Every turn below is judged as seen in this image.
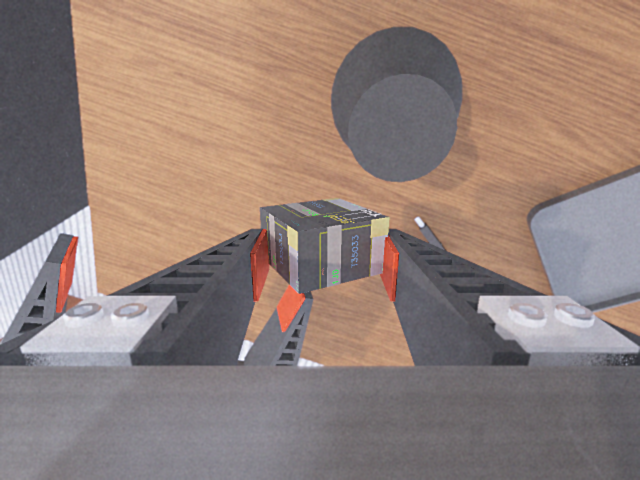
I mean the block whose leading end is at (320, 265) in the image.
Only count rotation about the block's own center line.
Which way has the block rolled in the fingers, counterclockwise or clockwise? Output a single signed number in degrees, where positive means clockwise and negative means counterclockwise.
-28
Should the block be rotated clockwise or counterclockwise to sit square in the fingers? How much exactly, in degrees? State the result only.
Clockwise, 28 degrees
